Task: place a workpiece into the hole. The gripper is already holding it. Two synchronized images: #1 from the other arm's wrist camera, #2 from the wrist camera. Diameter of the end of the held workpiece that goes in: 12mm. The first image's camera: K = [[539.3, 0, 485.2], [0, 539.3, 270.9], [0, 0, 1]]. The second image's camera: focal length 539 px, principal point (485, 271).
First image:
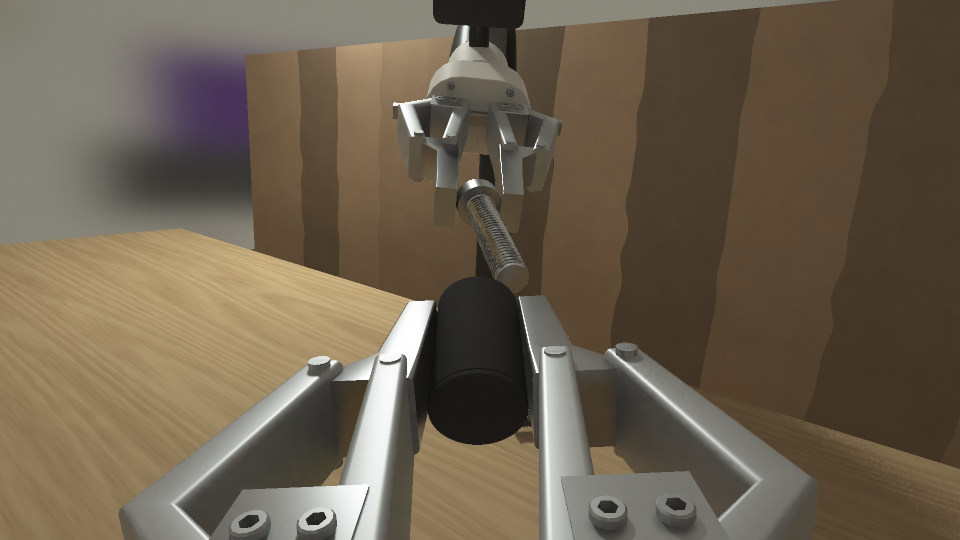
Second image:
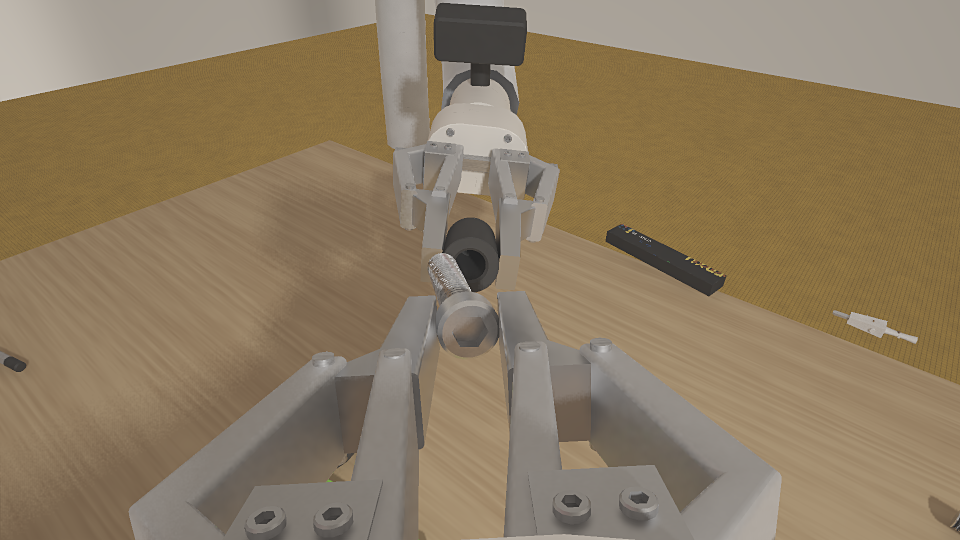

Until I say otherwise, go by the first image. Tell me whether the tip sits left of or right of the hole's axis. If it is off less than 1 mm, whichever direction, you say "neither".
Right
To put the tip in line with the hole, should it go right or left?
Left
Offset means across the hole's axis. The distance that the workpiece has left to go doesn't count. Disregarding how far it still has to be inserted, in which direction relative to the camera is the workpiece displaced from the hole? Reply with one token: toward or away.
toward
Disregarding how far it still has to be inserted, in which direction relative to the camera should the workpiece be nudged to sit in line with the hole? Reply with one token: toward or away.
away
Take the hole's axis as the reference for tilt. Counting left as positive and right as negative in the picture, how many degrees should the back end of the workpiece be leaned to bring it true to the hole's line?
-10.5°
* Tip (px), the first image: (512, 279)
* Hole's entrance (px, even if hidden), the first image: (477, 309)
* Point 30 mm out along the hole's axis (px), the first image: (477, 259)
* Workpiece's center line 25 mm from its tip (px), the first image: (496, 242)
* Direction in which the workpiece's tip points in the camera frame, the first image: [0.20, 0.52, -0.83]
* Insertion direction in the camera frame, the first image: [0.02, 0.53, -0.85]
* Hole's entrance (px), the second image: (470, 265)
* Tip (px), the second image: (441, 266)
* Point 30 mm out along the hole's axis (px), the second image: (469, 288)
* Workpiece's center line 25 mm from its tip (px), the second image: (450, 287)
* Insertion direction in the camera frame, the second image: [-0.02, -0.30, 0.96]
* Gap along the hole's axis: 13 mm
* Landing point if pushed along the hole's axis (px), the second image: (443, 258)
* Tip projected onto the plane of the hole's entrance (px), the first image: (514, 301)
